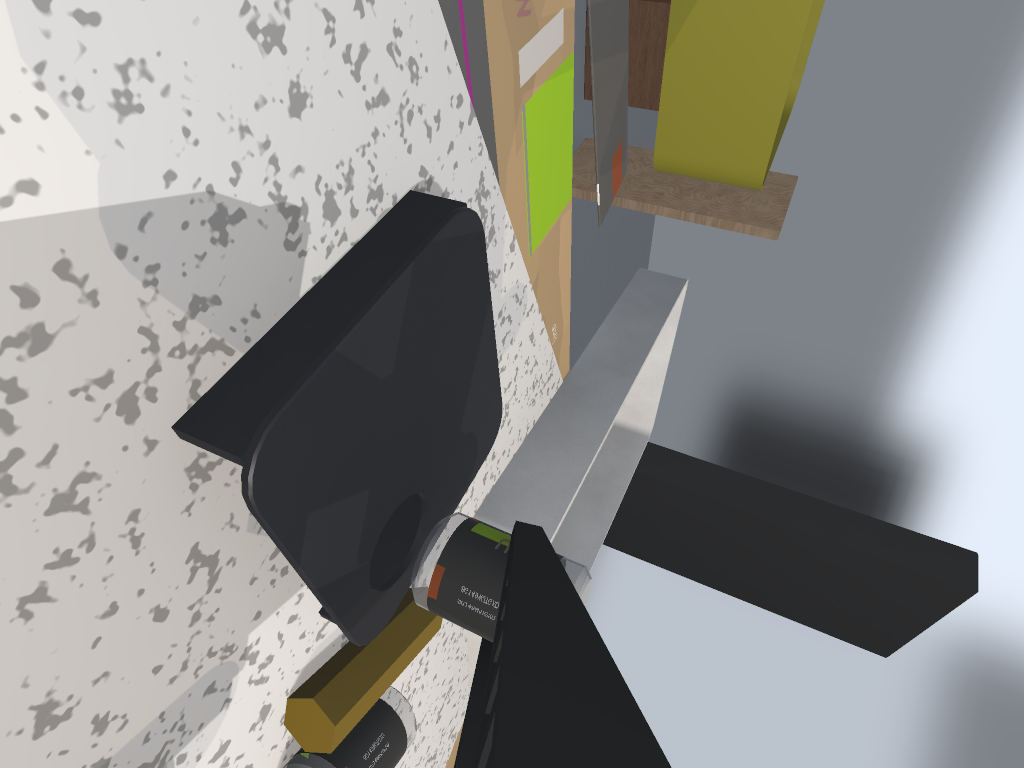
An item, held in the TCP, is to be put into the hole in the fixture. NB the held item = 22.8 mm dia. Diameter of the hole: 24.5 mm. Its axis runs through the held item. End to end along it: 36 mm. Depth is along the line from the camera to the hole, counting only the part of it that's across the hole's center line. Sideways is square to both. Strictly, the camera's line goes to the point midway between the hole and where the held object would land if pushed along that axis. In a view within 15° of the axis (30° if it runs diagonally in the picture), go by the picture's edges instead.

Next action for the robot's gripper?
It's lined up and straight, so guide it straight in.
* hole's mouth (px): (400, 542)
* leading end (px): (433, 555)
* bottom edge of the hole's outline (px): (377, 591)
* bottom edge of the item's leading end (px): (415, 593)
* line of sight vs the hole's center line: 67°
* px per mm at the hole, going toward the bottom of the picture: 4.4
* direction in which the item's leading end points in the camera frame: [-0.90, -0.30, 0.32]
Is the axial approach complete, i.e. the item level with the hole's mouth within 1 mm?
no
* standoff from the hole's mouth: 9 mm
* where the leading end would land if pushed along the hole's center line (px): (401, 540)
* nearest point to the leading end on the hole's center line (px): (432, 556)
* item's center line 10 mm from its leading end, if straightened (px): (470, 571)
